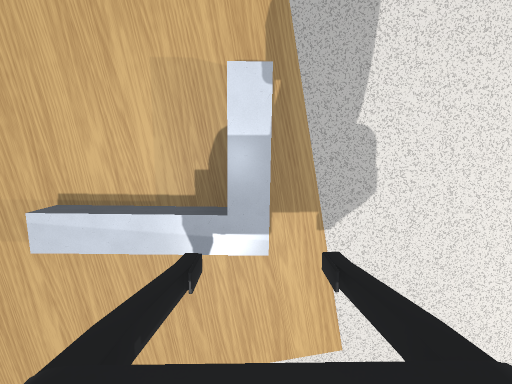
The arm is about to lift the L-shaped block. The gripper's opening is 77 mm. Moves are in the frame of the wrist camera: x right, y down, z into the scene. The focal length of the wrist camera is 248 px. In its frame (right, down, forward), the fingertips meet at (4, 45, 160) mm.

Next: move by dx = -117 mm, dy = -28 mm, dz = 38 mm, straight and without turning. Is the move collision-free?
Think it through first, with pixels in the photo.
Path of the gripper's tip: (262, 261) to (114, 213)
Height above the table: 42 mm to -1 mm
After 43 mm, a finger hits the L-shaped block at (149, 250).
Answer: No

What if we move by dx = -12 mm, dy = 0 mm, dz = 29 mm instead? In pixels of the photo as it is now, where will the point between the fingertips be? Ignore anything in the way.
(246, 250)
